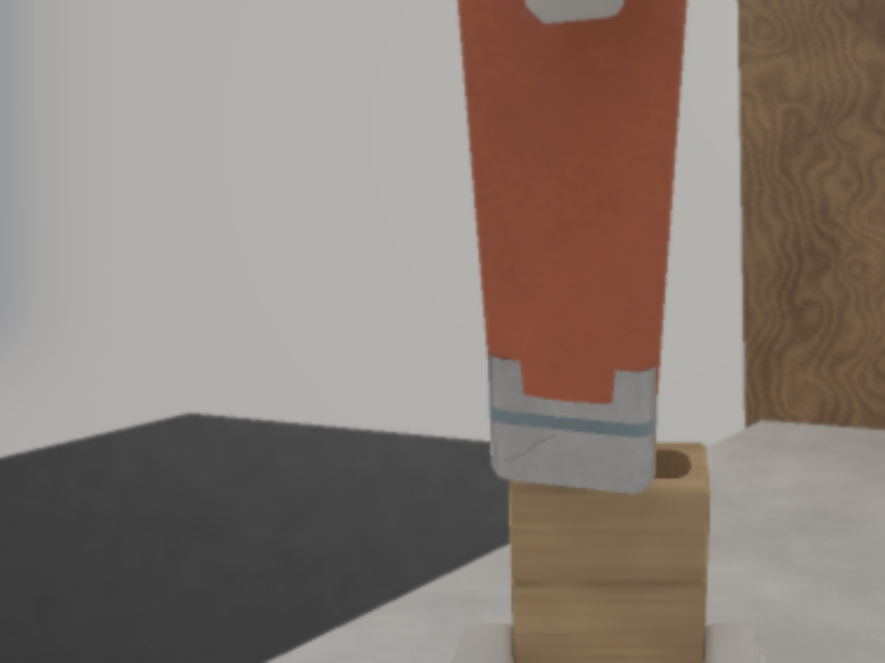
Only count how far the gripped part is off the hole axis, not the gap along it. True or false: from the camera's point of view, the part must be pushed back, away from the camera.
True
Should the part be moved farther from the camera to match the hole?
Yes
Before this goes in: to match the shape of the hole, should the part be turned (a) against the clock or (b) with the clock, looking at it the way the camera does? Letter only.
a
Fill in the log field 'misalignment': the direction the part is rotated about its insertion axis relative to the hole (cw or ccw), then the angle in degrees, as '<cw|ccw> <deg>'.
cw 10
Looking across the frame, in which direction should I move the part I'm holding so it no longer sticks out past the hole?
To the right.
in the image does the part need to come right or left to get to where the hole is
right
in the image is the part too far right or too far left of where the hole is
too far left
